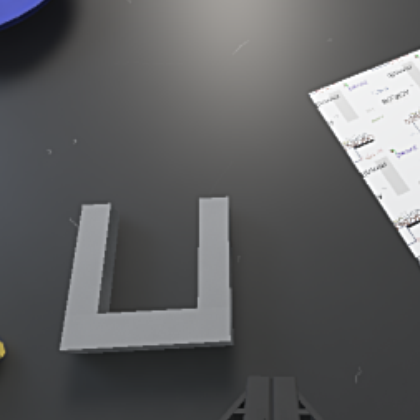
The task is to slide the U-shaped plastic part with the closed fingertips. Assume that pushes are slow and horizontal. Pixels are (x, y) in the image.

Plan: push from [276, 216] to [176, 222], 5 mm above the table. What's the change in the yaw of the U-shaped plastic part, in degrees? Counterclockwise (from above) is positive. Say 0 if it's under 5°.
25

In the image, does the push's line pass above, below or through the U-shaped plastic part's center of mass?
Above it
